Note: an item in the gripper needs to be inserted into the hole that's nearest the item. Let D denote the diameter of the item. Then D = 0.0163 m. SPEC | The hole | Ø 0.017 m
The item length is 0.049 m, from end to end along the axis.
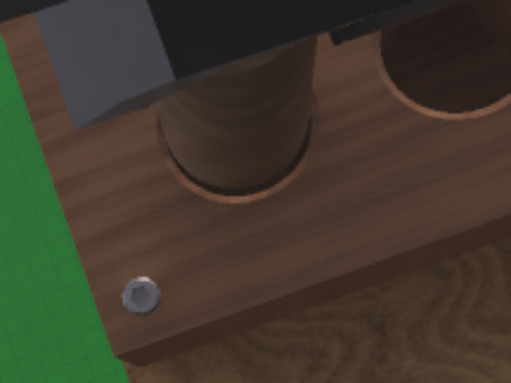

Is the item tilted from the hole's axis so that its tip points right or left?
Left
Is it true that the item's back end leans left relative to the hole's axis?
No
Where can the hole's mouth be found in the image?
(237, 123)
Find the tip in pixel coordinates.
(235, 118)
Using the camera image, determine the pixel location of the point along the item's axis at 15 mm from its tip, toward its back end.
(232, 84)
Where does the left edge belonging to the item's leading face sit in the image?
(164, 121)
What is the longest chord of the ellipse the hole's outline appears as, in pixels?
149
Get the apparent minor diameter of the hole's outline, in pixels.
141
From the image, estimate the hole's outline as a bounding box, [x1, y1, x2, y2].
[164, 51, 311, 195]
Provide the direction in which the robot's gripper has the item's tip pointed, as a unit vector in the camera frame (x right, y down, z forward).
[0.21, 0.08, 0.97]
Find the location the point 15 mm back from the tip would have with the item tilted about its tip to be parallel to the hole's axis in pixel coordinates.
(225, 87)
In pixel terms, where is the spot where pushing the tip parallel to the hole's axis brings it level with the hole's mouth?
(237, 123)
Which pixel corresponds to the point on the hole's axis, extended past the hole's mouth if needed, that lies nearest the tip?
(235, 118)
